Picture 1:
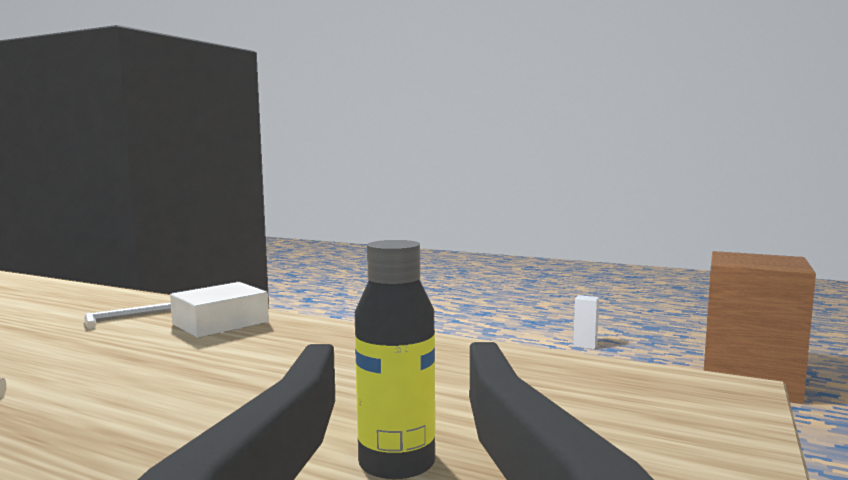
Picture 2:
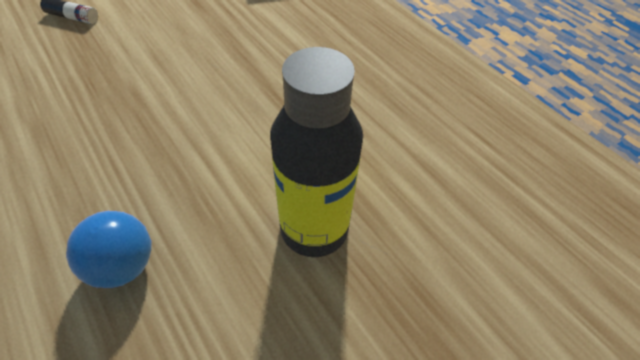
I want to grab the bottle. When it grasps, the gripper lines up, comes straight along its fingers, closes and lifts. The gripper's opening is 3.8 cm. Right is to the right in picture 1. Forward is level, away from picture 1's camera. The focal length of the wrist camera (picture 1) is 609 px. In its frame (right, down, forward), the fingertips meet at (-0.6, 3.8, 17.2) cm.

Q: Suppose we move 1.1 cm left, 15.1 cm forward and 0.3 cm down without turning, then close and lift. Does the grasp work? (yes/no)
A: yes

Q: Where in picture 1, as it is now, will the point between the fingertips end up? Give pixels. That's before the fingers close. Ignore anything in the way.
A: (392, 270)

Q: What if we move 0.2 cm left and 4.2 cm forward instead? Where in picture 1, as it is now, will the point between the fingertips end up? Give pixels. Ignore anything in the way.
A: (401, 328)

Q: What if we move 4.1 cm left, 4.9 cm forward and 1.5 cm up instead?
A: (293, 283)
